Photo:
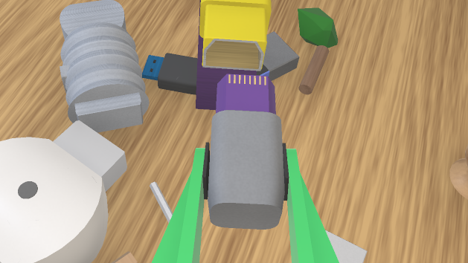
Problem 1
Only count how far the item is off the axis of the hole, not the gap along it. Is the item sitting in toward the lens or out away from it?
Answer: in

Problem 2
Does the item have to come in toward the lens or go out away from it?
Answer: out

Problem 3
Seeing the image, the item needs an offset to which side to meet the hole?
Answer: The left

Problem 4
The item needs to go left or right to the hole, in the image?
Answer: Left

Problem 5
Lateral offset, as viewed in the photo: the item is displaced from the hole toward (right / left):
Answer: Right
